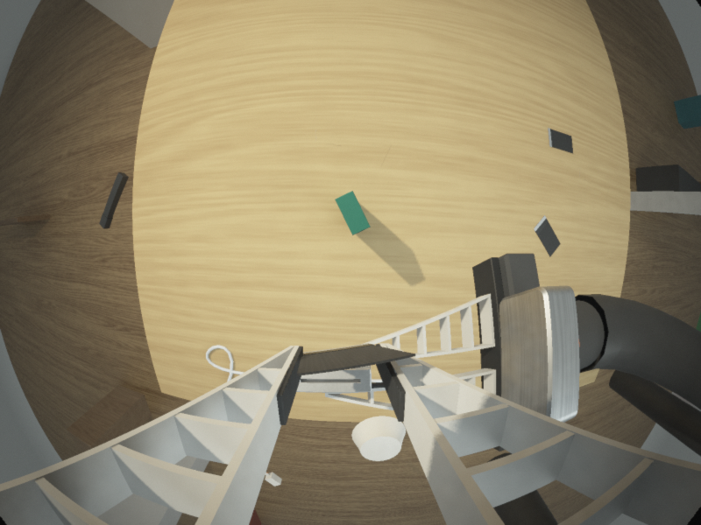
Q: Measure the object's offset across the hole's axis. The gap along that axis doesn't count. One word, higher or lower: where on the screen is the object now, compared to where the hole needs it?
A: higher
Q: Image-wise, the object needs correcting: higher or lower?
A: Lower
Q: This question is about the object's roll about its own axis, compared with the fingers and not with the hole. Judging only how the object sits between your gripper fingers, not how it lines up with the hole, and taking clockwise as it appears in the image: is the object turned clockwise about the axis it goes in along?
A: No
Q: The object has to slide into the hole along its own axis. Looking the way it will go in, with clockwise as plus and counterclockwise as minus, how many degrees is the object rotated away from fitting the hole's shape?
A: -6°
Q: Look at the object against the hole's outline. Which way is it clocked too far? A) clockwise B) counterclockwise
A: B
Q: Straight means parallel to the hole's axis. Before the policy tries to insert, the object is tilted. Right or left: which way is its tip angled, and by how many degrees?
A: Left, 13 degrees
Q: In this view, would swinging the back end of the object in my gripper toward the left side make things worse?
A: No
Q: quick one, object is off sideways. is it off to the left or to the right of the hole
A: to the right
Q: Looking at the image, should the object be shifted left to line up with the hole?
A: Yes
